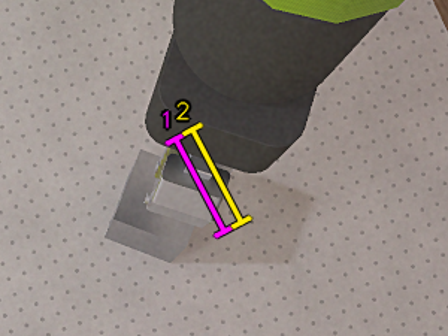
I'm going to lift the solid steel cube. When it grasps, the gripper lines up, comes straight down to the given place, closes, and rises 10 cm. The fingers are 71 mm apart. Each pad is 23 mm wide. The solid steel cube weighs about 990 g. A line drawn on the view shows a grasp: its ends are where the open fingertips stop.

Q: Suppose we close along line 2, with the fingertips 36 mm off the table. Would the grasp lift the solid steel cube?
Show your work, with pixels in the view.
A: Open fingertips: (192, 129) and (241, 222)
Way in: clear.
The fingers overlap it by 14 mm from their tips.
They meet a corner or a slope.
That's too steep for friction to hold.
Answer: No
